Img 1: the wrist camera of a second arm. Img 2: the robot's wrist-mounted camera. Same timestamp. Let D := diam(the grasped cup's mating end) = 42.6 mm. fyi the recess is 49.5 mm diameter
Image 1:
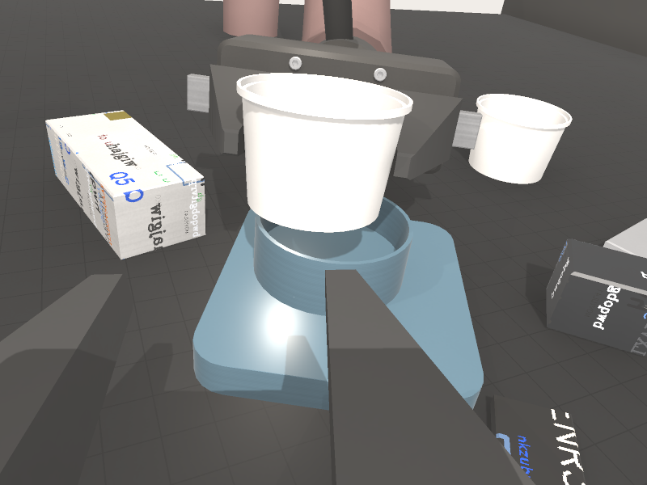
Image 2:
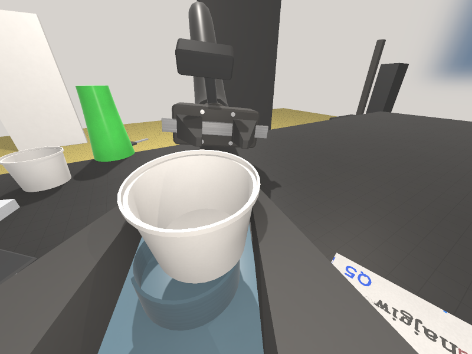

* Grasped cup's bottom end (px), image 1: [313, 203]
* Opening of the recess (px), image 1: [335, 218]
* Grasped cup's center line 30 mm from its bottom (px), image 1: [323, 110]
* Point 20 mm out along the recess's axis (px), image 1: [342, 162]
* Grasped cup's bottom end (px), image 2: [202, 238]
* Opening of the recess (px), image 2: [187, 248]
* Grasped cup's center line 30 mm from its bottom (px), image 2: [195, 191]
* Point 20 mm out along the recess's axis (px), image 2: [182, 217]
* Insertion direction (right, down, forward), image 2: [0.01, 0.88, 0.47]
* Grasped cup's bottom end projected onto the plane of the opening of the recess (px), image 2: [203, 246]
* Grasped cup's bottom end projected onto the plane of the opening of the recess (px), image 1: [312, 216]
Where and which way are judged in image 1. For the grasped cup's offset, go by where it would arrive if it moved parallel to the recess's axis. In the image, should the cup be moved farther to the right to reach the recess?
Yes
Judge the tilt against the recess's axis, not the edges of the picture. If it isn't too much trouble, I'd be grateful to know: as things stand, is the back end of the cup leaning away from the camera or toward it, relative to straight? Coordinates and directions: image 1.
Away
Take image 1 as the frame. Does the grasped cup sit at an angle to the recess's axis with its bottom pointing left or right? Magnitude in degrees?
0°
